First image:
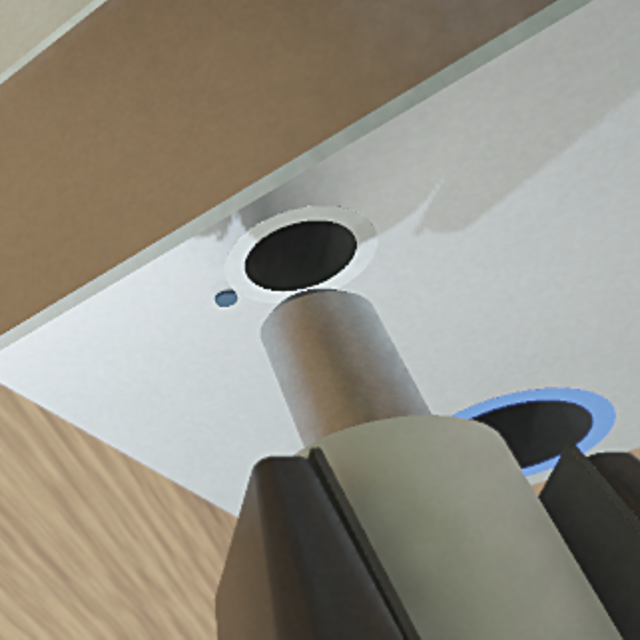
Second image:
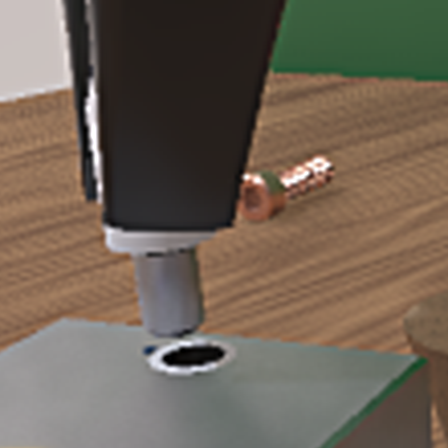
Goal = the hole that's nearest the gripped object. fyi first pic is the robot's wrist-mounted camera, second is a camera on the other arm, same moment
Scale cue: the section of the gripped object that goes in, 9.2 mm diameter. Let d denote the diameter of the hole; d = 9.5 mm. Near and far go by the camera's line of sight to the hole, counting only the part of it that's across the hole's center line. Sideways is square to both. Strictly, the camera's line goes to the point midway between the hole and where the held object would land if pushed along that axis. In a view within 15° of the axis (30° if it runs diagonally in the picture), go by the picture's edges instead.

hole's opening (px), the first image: (299, 256)
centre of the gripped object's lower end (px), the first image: (310, 311)
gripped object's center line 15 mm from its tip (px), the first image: (392, 485)
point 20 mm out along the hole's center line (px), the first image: (413, 480)
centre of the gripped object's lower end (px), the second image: (175, 331)
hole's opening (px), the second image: (193, 356)
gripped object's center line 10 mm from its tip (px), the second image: (166, 264)
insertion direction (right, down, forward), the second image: [0.11, 0.93, 0.34]
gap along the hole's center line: 4.2 mm
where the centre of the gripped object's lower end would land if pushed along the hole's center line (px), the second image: (178, 358)
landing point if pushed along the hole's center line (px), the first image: (291, 272)
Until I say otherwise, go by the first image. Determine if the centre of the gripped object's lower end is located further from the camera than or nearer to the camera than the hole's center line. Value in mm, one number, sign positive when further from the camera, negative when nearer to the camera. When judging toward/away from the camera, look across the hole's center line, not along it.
+1.8
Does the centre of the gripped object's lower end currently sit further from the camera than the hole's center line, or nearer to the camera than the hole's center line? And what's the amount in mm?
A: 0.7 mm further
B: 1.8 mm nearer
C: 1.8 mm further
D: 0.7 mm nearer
C
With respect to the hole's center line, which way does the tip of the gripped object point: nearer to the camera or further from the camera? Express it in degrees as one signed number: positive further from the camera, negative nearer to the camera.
-0.6
